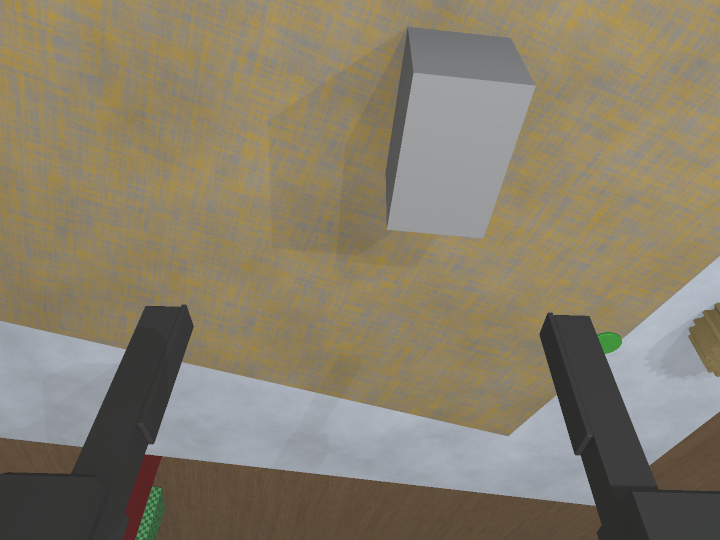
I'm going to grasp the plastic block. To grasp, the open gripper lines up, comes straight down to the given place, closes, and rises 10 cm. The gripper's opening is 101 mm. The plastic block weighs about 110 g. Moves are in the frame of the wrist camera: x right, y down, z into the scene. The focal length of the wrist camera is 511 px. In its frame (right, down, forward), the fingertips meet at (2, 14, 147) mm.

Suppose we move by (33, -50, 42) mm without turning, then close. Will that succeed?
No.

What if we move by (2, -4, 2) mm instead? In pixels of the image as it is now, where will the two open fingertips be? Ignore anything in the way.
(198, 301) and (546, 309)

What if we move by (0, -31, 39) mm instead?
(226, 220) and (504, 226)

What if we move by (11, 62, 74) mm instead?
(272, 442) and (506, 449)

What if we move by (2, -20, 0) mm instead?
(198, 244) and (550, 251)
